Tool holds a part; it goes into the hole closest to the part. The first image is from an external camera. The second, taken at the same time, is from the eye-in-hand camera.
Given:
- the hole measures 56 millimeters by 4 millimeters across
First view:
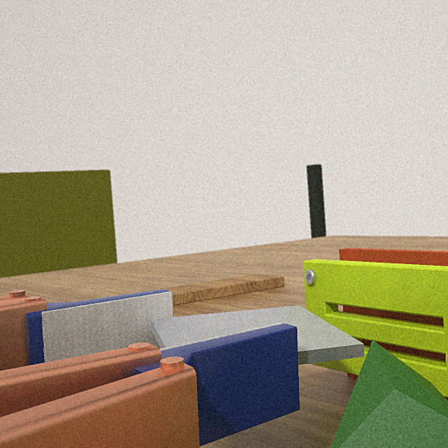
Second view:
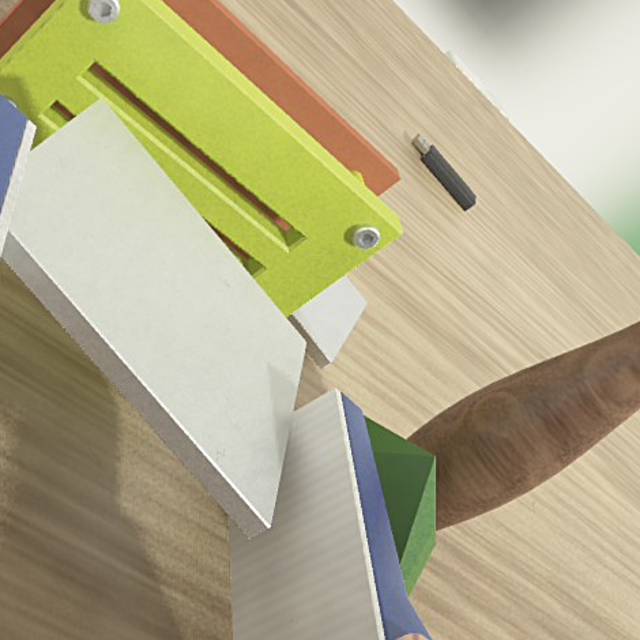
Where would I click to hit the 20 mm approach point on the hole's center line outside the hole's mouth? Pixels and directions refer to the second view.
(198, 223)
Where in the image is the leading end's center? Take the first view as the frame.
(328, 327)
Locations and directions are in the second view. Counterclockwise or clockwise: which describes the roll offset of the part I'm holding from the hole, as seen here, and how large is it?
Clockwise, 4°.
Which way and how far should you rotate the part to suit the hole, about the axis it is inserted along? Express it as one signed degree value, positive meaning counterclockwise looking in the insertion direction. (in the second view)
+4°
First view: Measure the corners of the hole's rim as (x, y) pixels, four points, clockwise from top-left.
(324, 303), (441, 318), (442, 331), (324, 314)
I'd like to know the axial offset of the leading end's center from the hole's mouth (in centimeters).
2.13 cm
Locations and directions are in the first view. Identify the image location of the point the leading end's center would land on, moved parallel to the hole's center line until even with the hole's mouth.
(377, 316)
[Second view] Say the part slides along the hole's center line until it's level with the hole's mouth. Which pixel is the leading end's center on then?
(198, 162)
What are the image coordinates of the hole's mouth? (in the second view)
(197, 162)
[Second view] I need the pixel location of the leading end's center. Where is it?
(198, 227)
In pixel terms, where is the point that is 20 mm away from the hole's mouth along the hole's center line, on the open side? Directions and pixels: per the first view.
(331, 327)
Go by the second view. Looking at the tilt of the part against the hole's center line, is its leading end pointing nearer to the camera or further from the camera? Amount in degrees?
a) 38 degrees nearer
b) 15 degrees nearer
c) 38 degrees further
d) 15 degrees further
d
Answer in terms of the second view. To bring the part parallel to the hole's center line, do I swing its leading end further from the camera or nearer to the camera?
Nearer
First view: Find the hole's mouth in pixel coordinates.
(377, 316)
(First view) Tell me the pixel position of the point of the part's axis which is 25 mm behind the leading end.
(249, 336)
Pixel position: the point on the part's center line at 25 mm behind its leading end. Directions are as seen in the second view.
(165, 287)
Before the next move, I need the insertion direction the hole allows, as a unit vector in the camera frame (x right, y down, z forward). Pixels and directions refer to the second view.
[0.01, -0.57, 0.82]
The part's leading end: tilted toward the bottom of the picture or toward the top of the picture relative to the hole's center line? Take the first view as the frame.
Down
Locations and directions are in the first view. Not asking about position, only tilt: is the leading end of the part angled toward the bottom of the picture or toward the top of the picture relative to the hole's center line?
Down
